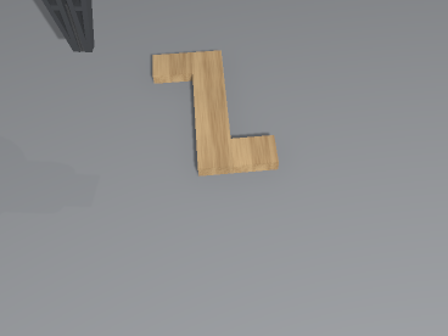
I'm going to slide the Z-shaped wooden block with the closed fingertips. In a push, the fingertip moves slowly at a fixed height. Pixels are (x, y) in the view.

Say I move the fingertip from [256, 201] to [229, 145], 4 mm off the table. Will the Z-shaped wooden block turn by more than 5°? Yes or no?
No
